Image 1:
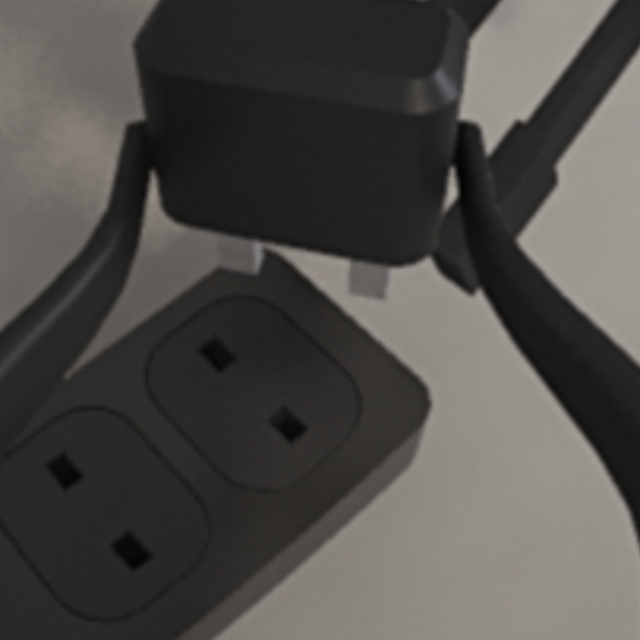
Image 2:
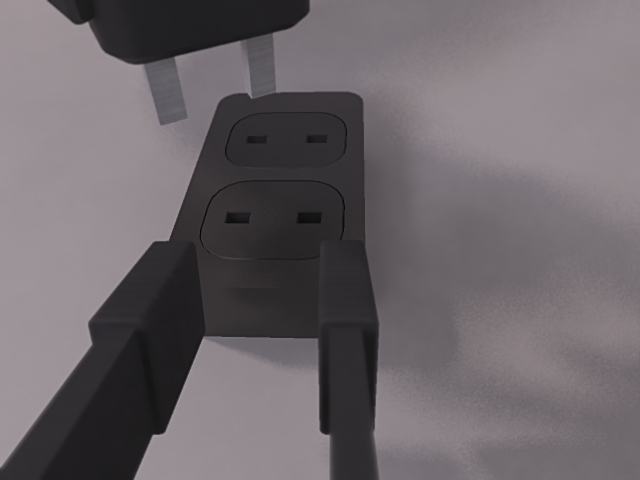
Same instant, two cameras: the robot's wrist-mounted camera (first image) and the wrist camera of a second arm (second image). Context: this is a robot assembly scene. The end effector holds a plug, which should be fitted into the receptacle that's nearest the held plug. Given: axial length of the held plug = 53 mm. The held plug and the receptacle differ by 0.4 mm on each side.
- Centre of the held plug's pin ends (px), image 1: (304, 276)
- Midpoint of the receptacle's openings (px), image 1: (251, 388)
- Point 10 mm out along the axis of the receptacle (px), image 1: (249, 367)
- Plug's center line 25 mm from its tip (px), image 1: (303, 174)
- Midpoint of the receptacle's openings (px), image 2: (273, 216)
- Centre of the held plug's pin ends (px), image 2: (217, 105)
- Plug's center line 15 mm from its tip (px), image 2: (207, 44)
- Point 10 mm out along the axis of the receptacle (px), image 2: (269, 192)
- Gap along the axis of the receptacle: 43.7 mm
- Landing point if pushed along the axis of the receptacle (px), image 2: (246, 235)
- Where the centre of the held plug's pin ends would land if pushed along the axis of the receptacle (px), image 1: (302, 388)
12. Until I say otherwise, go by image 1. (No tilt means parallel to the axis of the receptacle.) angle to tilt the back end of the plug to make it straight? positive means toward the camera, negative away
+5°
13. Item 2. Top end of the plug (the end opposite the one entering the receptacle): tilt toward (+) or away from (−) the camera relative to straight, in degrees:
-5°
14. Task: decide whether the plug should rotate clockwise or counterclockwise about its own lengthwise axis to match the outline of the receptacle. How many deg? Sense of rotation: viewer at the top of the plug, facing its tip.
32° clockwise
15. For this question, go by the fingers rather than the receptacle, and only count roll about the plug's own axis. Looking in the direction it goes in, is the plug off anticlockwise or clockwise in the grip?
clockwise
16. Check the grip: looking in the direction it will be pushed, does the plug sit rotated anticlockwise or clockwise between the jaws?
It sits rotated clockwise between the jaws.
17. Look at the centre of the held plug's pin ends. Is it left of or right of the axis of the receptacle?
Right
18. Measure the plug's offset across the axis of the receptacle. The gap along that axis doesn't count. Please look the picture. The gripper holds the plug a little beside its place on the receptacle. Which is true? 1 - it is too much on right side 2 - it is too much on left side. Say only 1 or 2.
1
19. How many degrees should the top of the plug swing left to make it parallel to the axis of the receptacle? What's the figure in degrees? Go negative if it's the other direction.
-1
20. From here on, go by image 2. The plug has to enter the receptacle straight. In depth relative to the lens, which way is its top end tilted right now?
Toward the lens
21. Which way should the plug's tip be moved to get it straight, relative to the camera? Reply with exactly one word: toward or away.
toward
